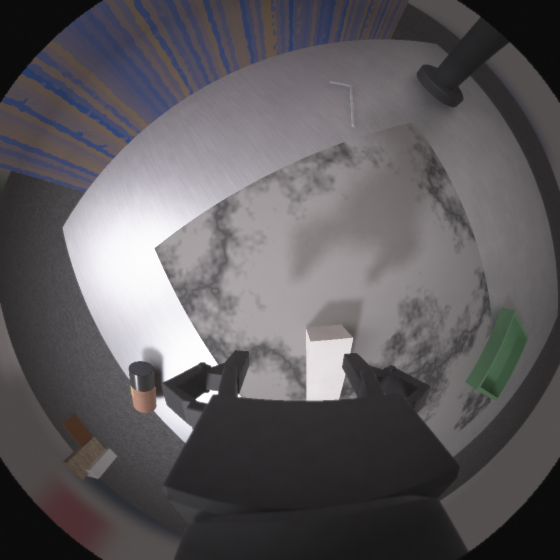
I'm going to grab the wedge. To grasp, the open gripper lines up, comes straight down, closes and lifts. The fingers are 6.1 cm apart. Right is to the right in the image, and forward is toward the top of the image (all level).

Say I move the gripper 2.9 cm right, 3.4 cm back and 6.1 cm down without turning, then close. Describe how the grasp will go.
It's held firmly, and lifts cleanly.
